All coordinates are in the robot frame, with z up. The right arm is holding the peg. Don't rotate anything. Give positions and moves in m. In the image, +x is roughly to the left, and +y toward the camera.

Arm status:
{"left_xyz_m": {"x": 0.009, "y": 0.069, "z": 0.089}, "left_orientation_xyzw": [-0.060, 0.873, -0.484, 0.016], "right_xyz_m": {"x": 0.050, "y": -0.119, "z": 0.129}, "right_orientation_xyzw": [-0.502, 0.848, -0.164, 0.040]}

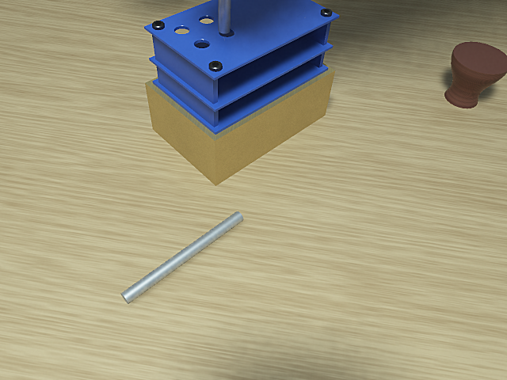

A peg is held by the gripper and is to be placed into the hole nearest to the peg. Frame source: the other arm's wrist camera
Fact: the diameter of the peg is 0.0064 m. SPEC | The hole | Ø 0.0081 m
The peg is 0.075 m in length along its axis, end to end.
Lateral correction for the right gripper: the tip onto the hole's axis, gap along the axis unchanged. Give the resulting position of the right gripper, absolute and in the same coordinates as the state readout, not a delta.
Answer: {"x": 0.049, "y": -0.119, "z": 0.129}
